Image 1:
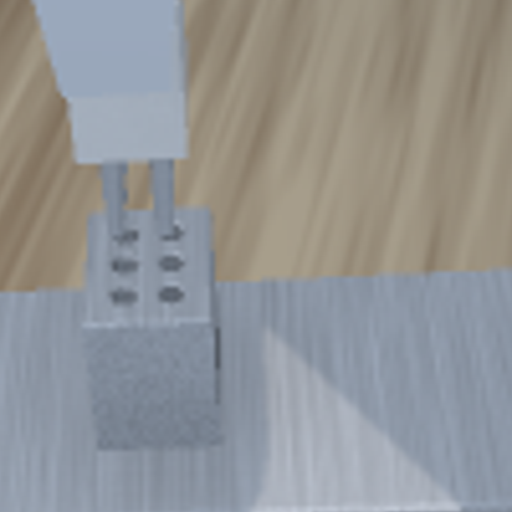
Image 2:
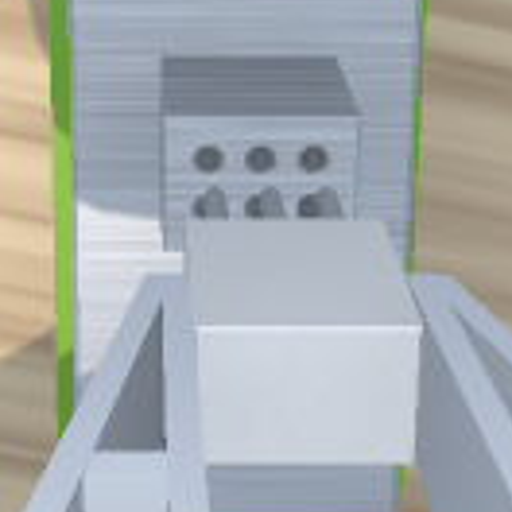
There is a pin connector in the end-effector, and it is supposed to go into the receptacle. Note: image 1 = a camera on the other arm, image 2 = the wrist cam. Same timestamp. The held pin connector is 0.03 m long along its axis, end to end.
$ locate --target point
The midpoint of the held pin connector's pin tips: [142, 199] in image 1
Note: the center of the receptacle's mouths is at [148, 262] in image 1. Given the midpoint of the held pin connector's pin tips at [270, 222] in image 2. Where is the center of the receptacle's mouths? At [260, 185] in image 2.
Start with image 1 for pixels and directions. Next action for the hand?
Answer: It's lined up and straight, so push it straight in.
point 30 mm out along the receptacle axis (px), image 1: [125, 36]
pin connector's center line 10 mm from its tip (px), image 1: [134, 125]
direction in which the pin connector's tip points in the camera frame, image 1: [0.09, 0.75, 0.66]
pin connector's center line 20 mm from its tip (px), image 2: [291, 328]
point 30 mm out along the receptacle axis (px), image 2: [290, 335]
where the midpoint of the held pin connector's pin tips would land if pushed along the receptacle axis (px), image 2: [262, 185]
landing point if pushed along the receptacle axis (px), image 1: [148, 261]
